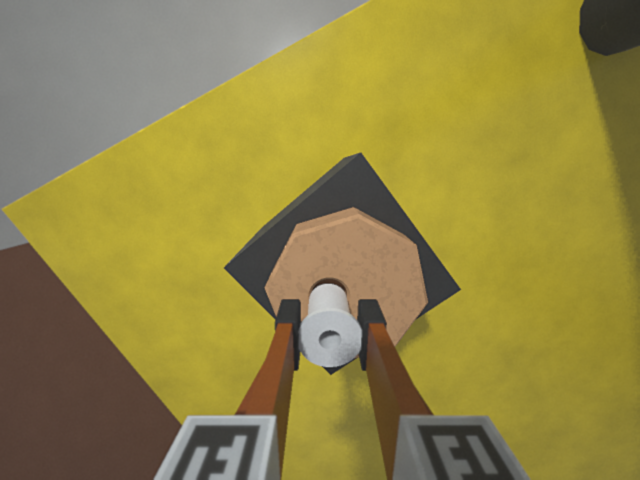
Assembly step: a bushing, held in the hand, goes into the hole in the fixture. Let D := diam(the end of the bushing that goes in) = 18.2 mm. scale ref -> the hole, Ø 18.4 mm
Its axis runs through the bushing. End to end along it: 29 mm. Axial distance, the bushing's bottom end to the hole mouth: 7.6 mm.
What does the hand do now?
Shift the bushing 1 mm to the right and 2 mm away from the viewer. Then guide it straight in.
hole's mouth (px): [329, 296]
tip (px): [328, 301]
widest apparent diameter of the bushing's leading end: 38 px
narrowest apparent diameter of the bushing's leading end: 34 px
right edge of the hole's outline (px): [347, 295]
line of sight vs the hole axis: 28.3 deg
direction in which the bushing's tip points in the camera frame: [0.00, -0.30, 0.95]
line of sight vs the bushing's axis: 29.3 deg
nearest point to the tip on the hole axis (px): [329, 304]
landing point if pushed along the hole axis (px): [327, 293]
